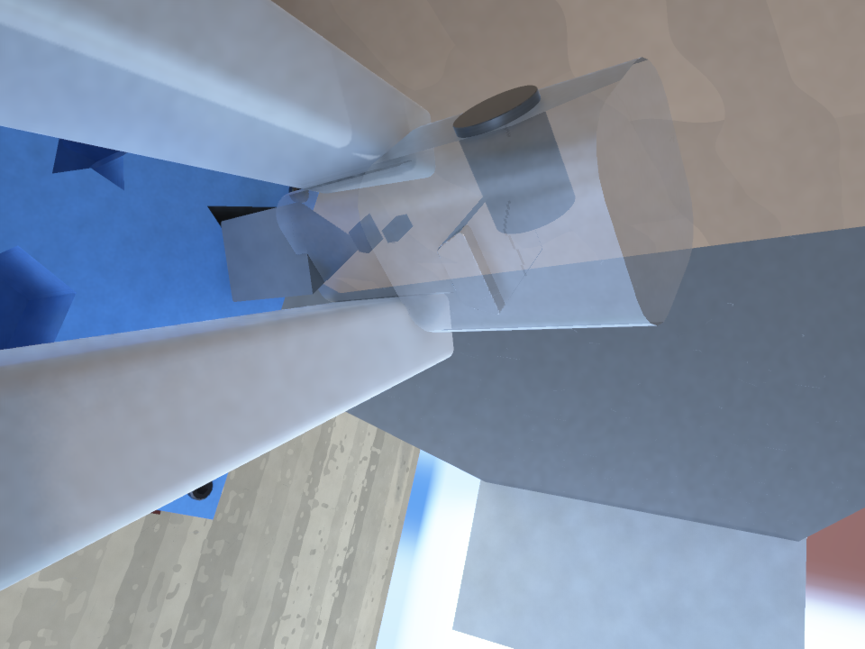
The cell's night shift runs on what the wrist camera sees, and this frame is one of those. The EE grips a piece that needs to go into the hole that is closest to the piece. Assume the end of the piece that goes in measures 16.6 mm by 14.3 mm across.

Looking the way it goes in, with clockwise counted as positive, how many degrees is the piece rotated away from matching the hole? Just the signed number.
+29

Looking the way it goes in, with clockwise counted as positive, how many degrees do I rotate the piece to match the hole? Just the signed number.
-29

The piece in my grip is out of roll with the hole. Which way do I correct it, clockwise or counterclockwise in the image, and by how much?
Counterclockwise, by 29°.

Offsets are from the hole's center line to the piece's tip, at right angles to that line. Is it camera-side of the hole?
Yes.

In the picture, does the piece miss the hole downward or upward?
It misses downward in the picture.

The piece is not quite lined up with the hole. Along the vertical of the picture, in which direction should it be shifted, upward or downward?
Upward

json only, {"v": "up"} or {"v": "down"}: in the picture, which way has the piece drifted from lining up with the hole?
{"v": "down"}
